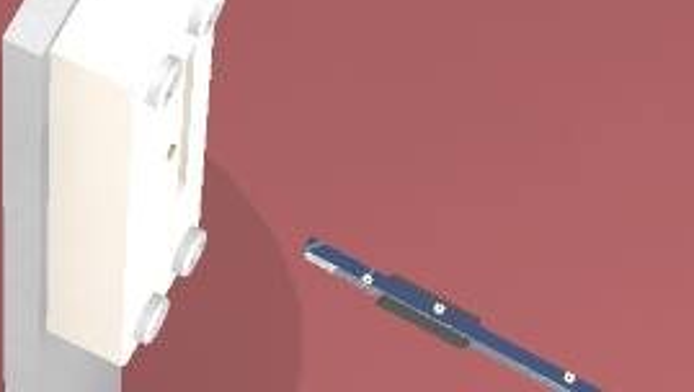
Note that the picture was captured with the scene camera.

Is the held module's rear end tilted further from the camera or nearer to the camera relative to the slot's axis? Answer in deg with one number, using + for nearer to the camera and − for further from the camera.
-8
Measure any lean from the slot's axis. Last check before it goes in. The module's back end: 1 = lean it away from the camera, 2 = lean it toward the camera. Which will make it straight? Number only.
2
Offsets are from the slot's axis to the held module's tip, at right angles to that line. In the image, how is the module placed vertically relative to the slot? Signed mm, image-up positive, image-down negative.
-6.9 mm
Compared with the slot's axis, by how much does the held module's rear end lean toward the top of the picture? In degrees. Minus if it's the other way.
-3
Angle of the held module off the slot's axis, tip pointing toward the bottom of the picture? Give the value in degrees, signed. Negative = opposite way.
-3
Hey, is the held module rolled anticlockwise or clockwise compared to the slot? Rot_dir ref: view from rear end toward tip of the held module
anticlockwise
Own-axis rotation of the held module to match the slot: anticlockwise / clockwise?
clockwise
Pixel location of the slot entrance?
[186, 123]
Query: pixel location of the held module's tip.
[306, 246]
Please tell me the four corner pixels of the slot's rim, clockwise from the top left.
[195, 42], [186, 182], [176, 200], [185, 60]
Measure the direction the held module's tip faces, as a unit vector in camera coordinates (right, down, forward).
[-0.88, -0.46, 0.12]
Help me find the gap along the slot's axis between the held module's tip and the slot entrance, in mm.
18.3 mm
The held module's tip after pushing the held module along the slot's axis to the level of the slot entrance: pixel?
[160, 178]
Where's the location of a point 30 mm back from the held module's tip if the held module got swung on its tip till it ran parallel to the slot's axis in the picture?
[550, 361]
